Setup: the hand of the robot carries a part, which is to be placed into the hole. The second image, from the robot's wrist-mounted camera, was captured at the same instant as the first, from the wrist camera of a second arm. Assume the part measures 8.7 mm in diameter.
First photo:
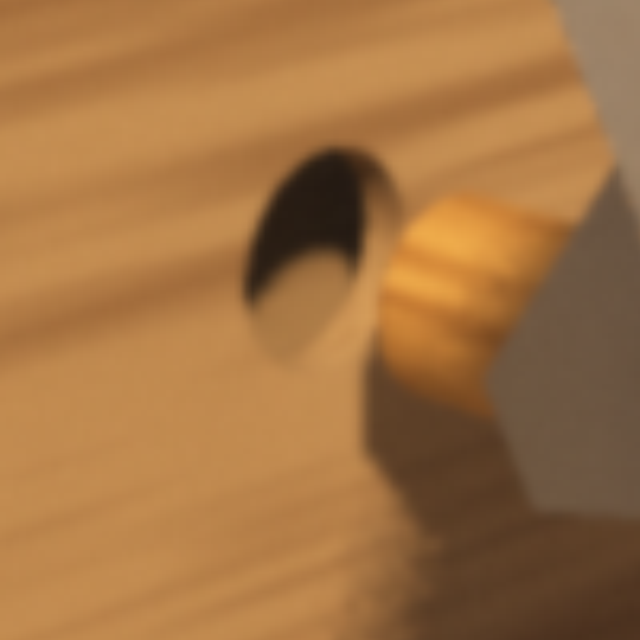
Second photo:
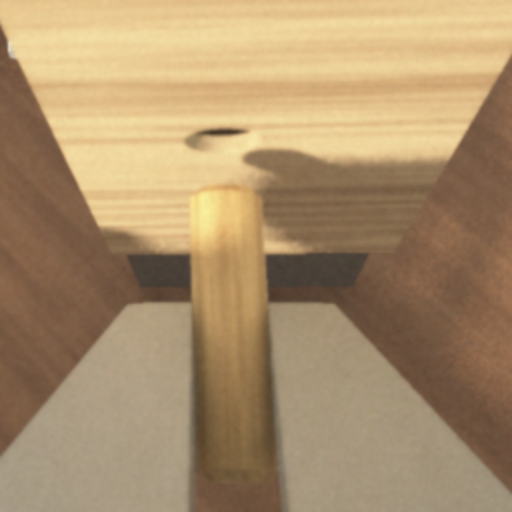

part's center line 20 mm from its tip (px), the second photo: (232, 370)
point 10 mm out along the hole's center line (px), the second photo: (226, 222)
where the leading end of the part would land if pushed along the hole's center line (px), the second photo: (222, 140)
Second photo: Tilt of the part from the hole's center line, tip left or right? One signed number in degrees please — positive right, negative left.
0
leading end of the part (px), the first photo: (432, 289)
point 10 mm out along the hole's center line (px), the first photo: (496, 312)
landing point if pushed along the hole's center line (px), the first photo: (325, 257)
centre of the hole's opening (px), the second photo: (223, 141)
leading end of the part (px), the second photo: (224, 191)
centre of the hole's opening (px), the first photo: (325, 260)
